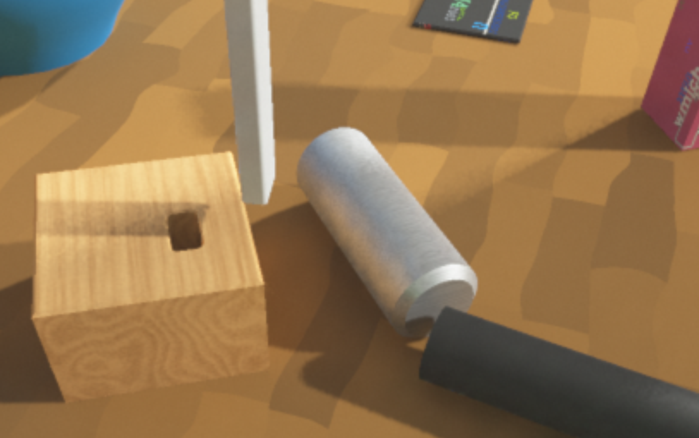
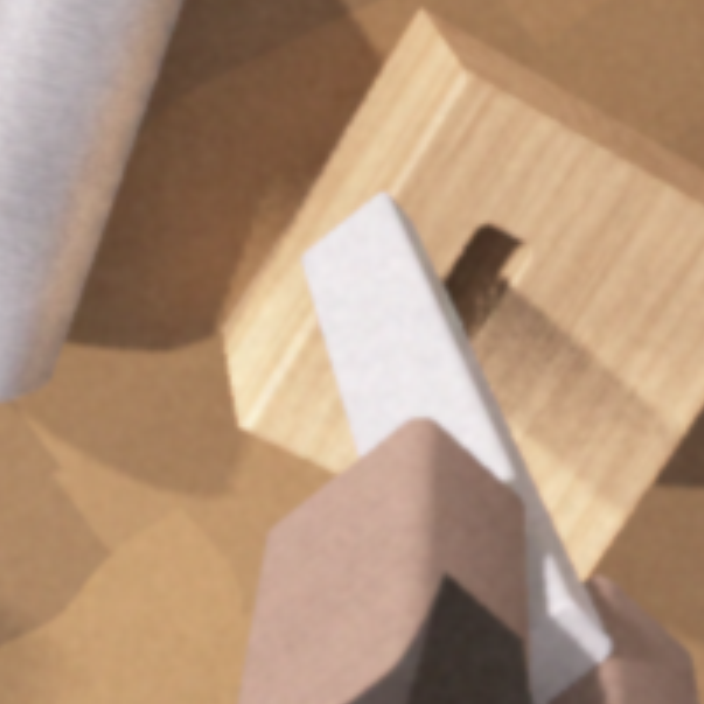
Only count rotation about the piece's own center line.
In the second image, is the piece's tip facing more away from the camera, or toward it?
Away

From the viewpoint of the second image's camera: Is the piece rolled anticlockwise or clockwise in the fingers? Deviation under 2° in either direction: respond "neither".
Clockwise

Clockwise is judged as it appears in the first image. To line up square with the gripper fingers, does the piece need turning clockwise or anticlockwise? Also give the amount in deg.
5° anticlockwise
